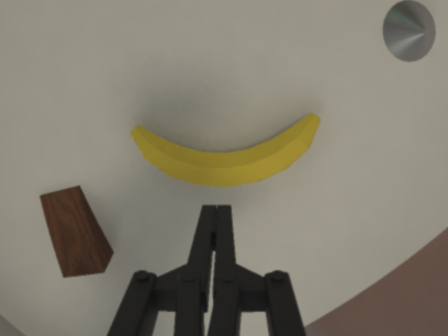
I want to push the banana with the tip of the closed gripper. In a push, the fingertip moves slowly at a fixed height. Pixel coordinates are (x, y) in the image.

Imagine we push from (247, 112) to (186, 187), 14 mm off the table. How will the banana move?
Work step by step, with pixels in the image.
In the image, it goes mostly down.
The center of mass is at (226, 159).
The push's line passes left of the center of mass.
Pushing down, left of the center of mass, turns it counterclockwise.
Answer: It slides, and turns counterclockwise by about 20° (seen from above).
